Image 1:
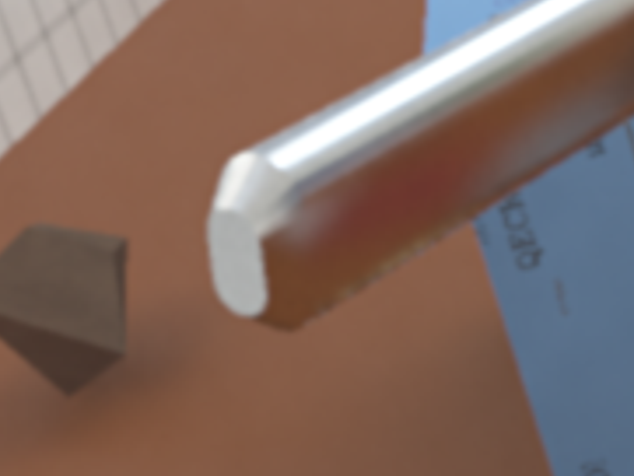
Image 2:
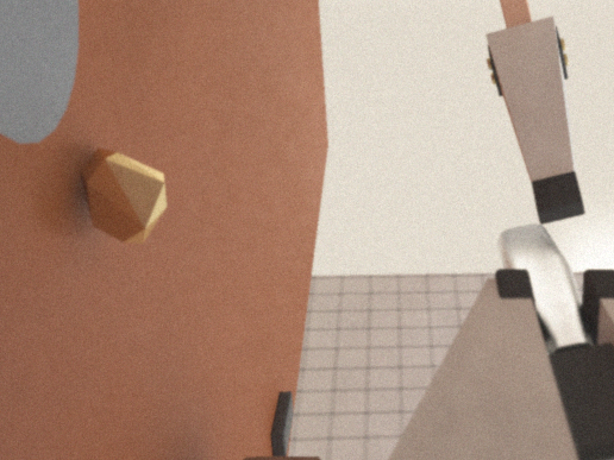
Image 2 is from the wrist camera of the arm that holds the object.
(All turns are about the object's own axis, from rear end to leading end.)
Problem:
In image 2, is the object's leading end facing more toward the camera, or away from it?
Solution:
Away

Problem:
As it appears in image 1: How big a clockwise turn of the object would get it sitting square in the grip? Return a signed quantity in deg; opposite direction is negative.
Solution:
-12
